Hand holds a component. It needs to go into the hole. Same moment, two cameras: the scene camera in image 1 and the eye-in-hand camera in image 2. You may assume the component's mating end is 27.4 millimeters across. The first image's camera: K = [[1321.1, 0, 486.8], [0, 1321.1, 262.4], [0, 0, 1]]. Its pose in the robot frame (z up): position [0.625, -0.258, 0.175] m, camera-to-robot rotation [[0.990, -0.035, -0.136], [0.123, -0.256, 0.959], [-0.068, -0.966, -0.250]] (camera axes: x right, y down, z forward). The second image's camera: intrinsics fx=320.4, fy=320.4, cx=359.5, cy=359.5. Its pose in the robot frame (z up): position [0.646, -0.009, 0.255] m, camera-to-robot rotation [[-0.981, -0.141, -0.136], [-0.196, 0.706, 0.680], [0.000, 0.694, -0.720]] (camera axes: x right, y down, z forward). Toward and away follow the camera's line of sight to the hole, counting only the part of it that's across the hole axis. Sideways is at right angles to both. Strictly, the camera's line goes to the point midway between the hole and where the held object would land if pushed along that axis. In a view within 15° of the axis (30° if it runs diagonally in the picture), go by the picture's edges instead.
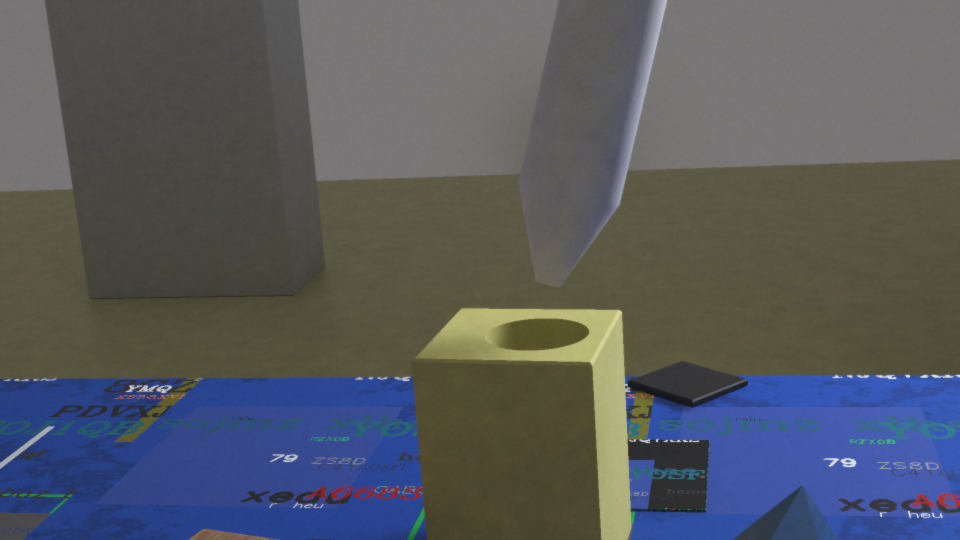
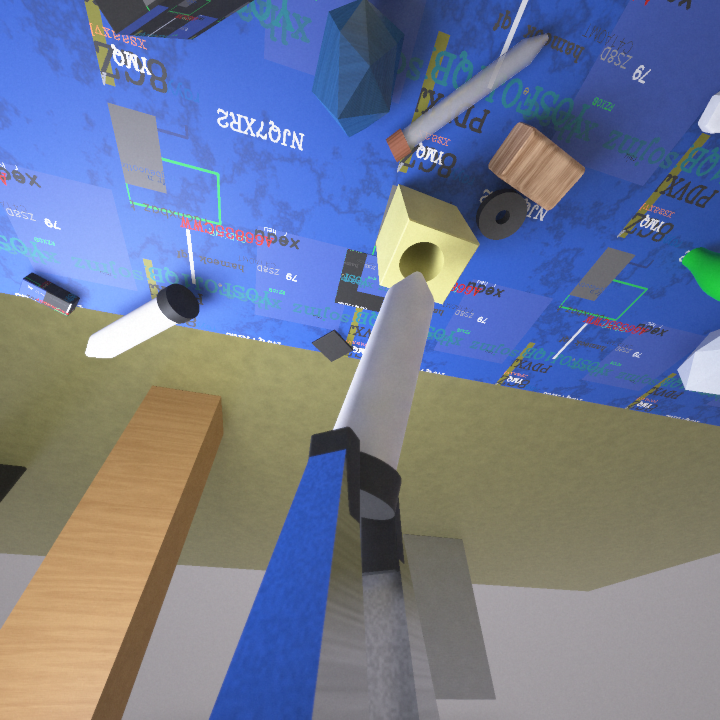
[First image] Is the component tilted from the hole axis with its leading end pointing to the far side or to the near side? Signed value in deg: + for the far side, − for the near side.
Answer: -8
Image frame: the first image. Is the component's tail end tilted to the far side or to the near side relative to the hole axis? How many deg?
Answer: 8° to the far side
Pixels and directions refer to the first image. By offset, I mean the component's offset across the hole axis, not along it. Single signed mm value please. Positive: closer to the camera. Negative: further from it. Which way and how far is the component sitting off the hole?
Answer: -2.0
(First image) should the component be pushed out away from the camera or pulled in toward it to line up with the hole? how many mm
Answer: pulled in toward the camera, 2.0 mm
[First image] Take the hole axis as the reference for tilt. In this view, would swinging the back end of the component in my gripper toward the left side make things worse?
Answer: No
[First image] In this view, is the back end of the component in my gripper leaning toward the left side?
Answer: No
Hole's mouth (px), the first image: (536, 333)
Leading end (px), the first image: (548, 283)
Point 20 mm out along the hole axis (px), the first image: (532, 261)
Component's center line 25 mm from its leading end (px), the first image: (569, 191)
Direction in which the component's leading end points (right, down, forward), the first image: [-0.21, 0.97, 0.12]
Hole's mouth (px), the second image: (421, 263)
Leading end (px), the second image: (417, 276)
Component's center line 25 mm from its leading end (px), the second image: (409, 302)
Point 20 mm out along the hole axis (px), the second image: (426, 279)
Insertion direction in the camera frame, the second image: [0.00, -0.69, 0.72]
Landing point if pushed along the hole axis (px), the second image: (414, 265)
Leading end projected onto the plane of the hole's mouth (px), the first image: (551, 330)
